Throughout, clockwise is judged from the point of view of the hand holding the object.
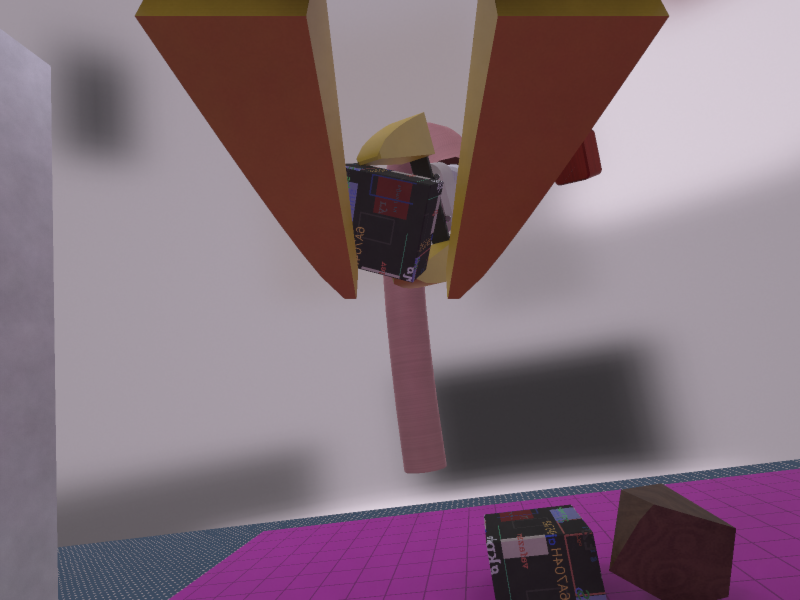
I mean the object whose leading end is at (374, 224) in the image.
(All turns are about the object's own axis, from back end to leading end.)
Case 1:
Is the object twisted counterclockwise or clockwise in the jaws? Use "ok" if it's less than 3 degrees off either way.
counterclockwise
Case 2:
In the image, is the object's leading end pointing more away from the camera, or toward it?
toward
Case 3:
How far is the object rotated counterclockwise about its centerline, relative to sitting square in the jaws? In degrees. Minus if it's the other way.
27
